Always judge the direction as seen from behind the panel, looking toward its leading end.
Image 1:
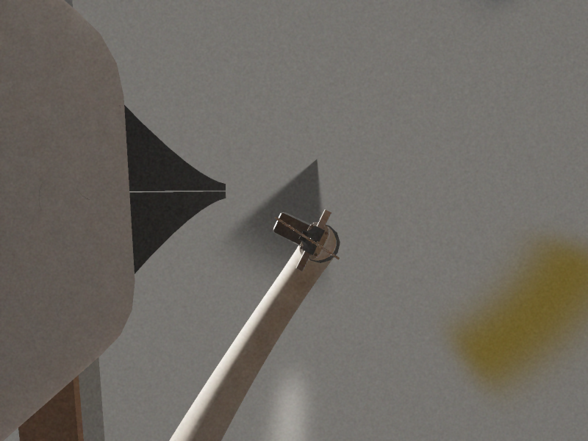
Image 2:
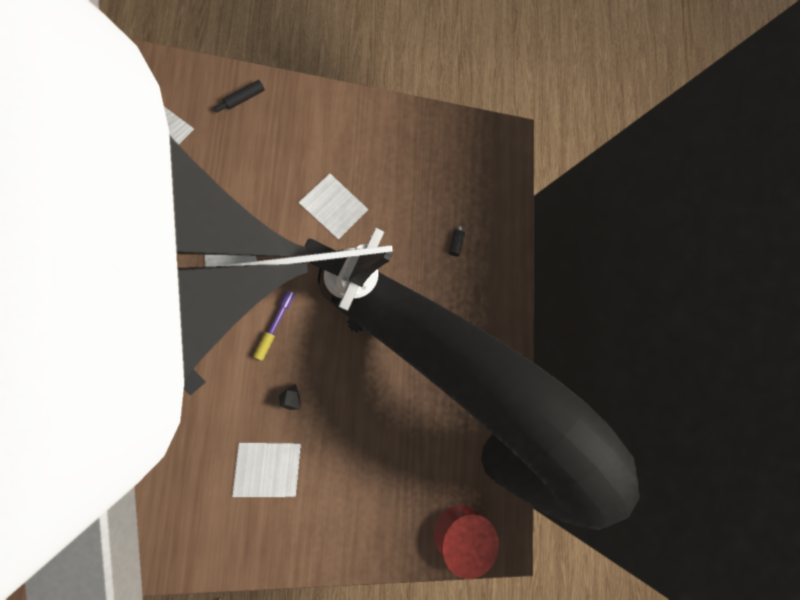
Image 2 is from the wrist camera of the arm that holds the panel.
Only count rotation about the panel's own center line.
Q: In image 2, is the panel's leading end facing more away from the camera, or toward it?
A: away
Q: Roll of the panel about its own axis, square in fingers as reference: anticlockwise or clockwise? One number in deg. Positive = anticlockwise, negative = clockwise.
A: 7
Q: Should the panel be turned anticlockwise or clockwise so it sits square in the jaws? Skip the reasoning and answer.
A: clockwise
